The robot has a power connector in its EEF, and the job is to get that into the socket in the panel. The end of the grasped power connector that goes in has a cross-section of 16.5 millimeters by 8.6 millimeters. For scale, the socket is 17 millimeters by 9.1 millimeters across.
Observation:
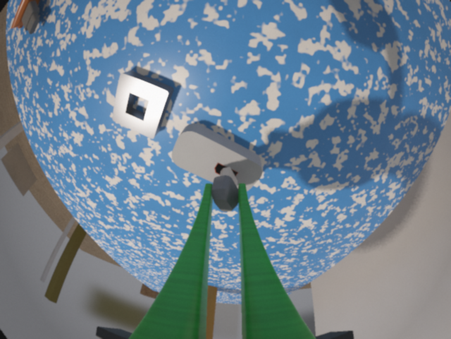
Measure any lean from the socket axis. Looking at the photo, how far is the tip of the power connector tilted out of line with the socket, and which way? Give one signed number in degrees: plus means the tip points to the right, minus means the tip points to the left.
2.5°
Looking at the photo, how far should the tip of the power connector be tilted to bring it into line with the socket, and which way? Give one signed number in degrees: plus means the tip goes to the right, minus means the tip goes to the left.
-2.5°
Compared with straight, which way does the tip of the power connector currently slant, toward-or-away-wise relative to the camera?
Toward the camera
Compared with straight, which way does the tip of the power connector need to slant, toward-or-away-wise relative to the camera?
Away from the camera
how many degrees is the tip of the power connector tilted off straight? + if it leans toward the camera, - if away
+8.8°
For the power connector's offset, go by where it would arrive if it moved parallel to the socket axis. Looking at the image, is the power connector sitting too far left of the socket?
No
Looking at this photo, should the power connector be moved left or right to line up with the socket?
It should be moved left.
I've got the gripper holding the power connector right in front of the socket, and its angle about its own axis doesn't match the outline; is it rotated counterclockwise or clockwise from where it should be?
It's rotated 39.3° clockwise from where it should be.
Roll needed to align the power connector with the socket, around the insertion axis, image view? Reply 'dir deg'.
ccw 39.3
